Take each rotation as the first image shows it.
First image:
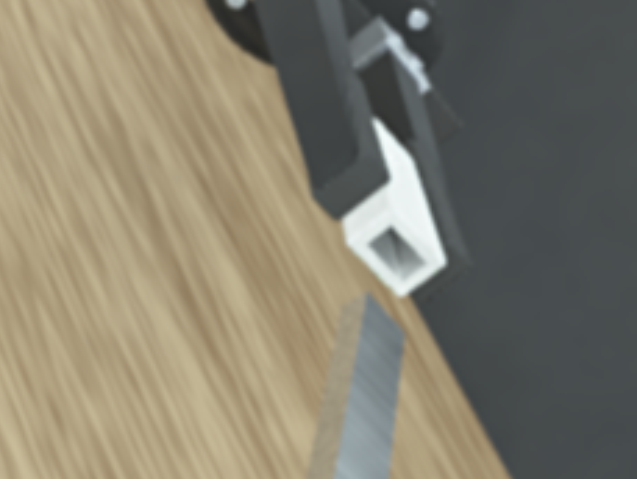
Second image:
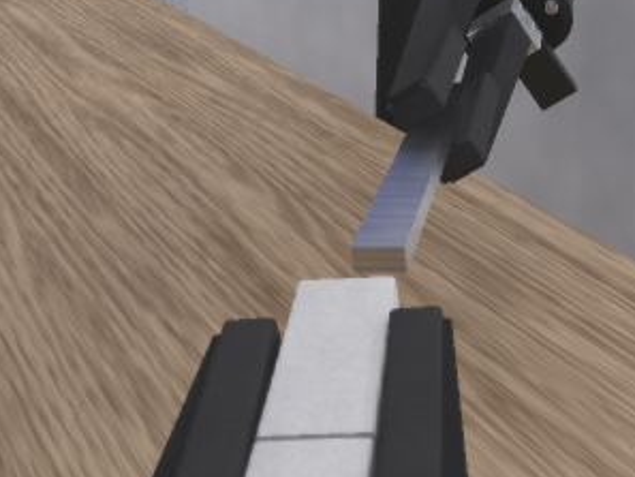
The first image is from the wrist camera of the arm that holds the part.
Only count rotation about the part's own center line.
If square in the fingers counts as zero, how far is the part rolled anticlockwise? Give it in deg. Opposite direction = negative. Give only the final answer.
31
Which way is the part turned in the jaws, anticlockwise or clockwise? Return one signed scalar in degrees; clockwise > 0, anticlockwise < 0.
-31
